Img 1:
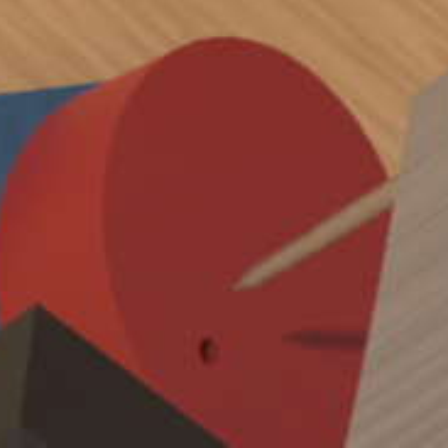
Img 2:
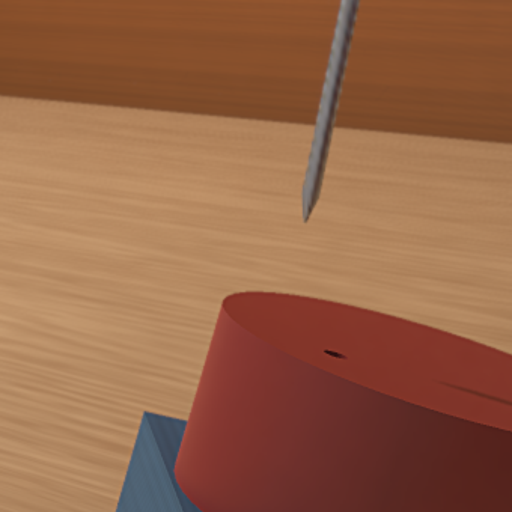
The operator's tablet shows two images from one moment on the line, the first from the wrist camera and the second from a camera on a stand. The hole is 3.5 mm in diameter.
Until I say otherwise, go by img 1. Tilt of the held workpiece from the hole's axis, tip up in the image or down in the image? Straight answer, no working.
down
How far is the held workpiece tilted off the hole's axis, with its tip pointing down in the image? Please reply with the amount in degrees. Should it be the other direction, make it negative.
10.2
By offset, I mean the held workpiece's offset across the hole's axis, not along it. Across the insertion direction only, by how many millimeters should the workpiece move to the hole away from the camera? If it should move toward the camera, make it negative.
+8.0 mm
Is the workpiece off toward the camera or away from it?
toward
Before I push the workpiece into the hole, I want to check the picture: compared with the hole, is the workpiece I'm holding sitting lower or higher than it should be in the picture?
higher
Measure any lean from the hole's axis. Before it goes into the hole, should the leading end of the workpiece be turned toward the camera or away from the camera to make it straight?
toward
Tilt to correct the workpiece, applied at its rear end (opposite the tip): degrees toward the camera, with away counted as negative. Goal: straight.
-2.8°
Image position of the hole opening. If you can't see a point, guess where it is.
[208, 351]
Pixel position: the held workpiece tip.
[234, 288]
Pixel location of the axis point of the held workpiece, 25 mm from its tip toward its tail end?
[363, 209]
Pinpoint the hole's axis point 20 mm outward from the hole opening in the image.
[314, 325]
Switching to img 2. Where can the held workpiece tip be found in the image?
[304, 223]
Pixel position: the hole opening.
[335, 354]
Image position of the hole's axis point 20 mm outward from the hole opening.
[378, 216]
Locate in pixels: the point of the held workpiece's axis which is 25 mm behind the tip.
[341, 46]
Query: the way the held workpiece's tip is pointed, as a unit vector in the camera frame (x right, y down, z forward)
[-0.20, 0.98, 0.03]
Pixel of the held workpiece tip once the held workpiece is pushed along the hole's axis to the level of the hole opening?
[273, 329]
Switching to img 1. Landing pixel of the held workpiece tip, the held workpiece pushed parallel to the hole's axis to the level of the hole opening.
[154, 311]
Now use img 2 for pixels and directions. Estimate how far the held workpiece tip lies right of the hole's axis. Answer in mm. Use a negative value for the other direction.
-9.4
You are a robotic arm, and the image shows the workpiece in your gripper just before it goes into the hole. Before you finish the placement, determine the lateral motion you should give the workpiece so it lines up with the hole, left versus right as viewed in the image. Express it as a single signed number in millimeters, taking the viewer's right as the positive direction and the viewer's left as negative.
+9.4 mm
